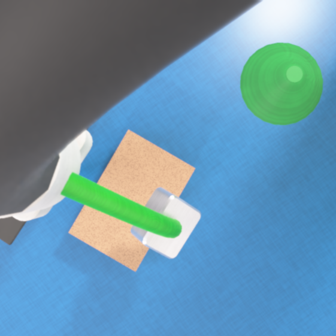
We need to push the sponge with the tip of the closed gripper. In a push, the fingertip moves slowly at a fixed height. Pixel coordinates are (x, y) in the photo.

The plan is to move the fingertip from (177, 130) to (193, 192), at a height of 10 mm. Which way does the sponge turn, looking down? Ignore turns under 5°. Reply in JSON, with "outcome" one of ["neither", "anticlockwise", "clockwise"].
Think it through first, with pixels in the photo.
In the photo, it goes mostly down.
The center of mass is at (132, 199).
The push's line passes right of the center of mass.
Pushing down, right of the center of mass, turns it clockwise.
Answer: {"outcome": "clockwise"}
